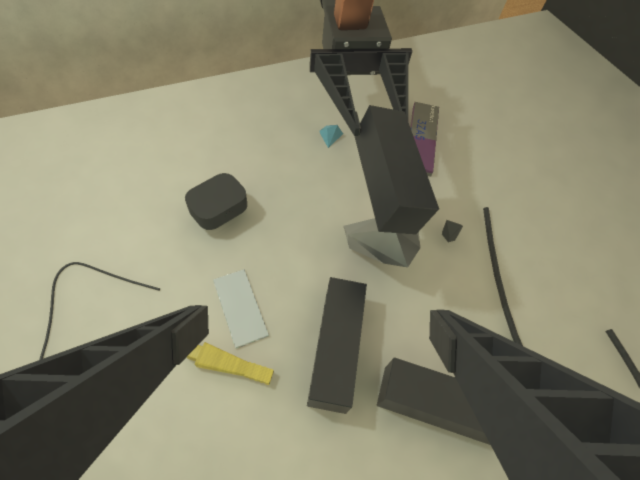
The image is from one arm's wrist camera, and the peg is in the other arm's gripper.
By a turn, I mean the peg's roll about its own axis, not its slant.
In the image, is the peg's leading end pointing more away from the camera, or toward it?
toward

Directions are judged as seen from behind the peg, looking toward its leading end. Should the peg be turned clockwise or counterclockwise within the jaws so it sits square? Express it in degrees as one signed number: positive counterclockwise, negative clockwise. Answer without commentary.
-14

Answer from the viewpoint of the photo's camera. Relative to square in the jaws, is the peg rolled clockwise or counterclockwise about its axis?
clockwise
